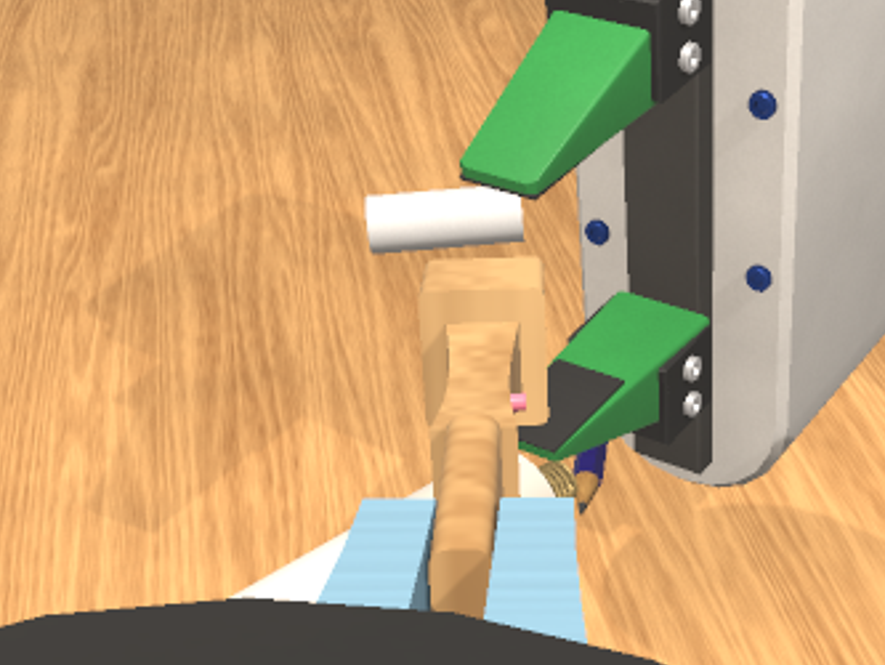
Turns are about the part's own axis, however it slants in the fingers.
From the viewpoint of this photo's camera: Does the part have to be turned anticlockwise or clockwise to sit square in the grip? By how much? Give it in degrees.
1° clockwise
